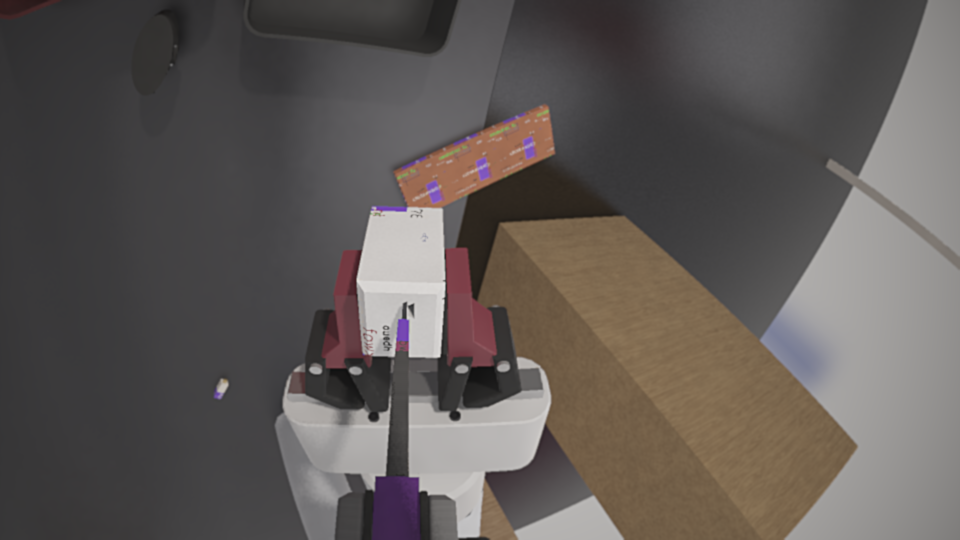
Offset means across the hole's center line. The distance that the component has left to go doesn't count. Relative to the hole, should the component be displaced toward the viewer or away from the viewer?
Away from the viewer
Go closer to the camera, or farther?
Farther.
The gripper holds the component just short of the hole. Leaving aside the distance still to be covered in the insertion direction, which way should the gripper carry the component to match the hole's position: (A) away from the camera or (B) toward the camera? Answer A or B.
A
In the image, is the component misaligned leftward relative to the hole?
Yes
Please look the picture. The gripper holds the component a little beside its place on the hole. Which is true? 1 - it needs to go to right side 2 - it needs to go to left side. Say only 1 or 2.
1
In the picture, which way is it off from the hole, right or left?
left
